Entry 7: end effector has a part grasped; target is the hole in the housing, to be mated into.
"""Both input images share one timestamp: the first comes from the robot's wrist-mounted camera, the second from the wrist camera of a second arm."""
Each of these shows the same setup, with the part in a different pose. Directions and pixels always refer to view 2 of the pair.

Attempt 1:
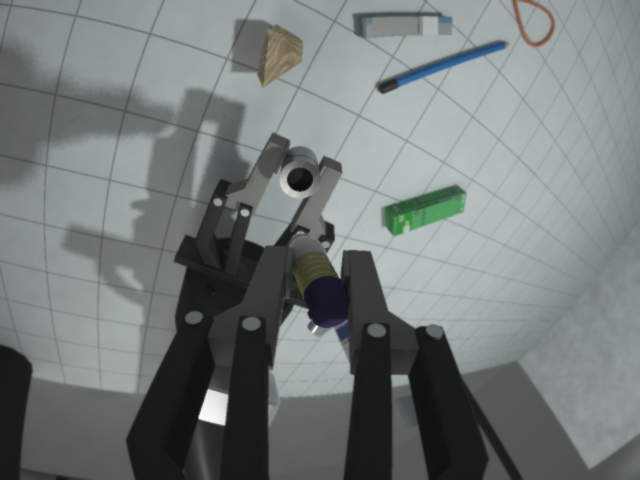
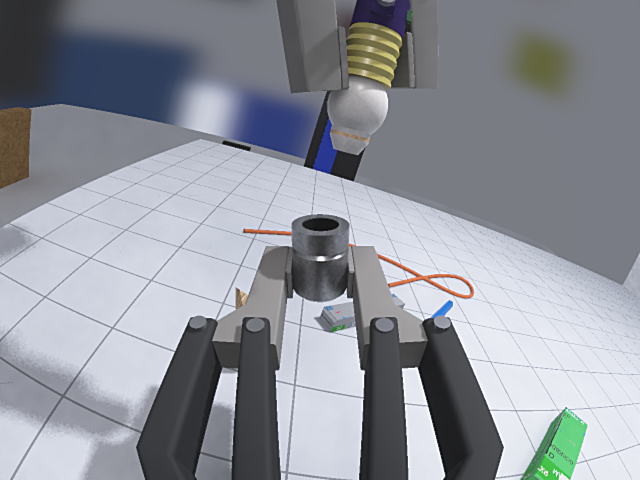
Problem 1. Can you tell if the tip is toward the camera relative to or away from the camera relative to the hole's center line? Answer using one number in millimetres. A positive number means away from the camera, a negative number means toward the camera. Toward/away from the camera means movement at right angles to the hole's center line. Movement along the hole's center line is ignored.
-14.1
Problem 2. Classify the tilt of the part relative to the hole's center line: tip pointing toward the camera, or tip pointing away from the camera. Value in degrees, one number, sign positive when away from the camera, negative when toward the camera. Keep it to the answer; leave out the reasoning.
-6
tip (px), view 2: [345, 151]
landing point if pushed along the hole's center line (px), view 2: [342, 243]
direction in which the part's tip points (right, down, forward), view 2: [-0.23, 0.92, 0.32]

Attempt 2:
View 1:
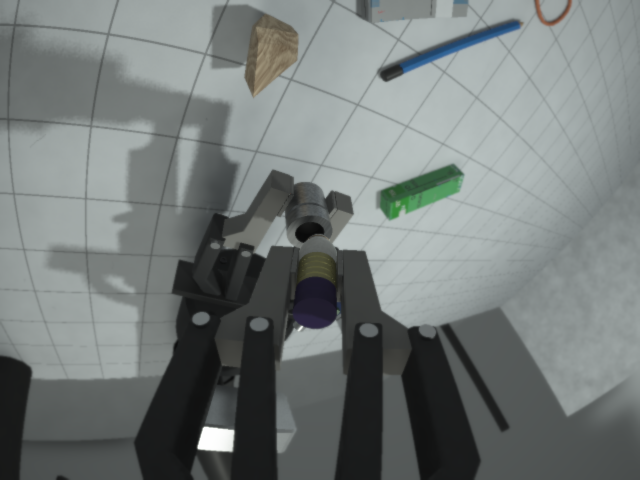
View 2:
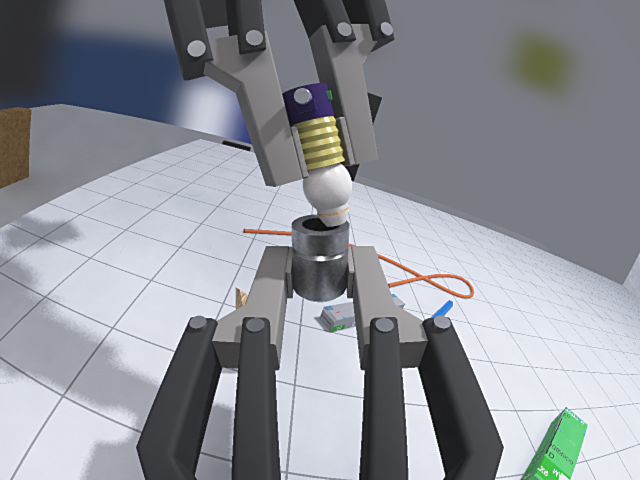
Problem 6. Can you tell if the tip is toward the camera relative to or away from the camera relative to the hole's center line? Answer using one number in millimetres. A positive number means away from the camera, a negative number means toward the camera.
-1.4
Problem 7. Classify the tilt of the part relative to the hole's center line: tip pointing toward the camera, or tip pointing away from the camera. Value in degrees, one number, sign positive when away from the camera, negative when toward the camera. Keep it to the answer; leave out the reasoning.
-7
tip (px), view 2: [335, 223]
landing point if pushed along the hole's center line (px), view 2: [335, 226]
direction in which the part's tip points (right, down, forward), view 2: [0.23, 0.93, 0.29]

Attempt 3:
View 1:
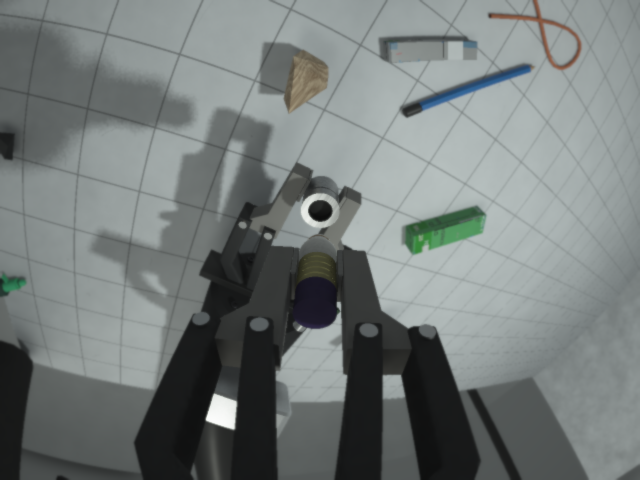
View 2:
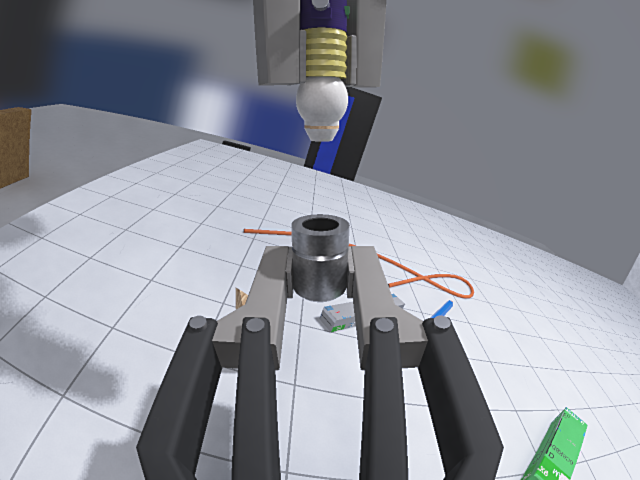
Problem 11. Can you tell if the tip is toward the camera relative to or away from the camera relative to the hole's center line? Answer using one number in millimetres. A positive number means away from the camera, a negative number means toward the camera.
0.0
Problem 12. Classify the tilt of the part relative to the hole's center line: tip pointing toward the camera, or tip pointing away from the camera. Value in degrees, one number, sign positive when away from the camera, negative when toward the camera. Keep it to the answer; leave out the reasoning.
0
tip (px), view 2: [321, 140]
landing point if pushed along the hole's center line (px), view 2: [320, 224]
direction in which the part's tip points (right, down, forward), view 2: [-0.01, 0.91, 0.41]

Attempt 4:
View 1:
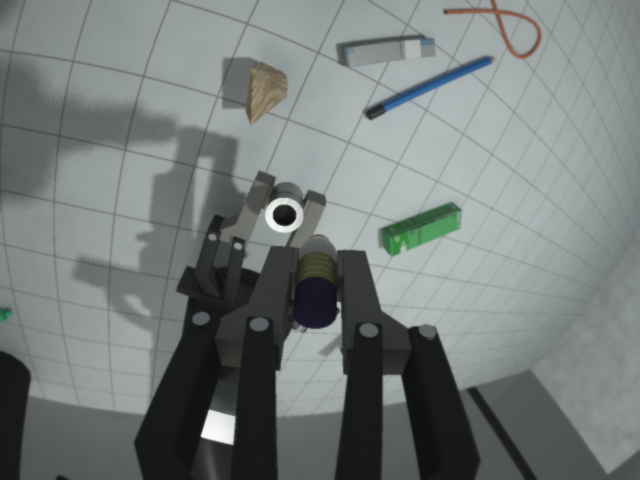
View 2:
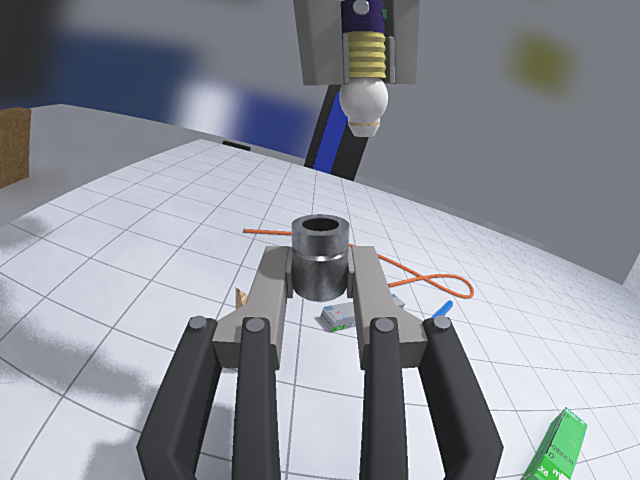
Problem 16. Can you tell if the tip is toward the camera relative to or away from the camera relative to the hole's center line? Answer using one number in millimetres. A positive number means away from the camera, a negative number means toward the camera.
7.9
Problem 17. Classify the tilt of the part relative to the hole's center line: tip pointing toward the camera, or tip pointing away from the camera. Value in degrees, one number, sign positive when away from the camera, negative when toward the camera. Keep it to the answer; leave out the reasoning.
5
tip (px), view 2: [364, 135]
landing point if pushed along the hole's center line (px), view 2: [360, 216]
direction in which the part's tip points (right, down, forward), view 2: [0.04, 0.88, 0.48]
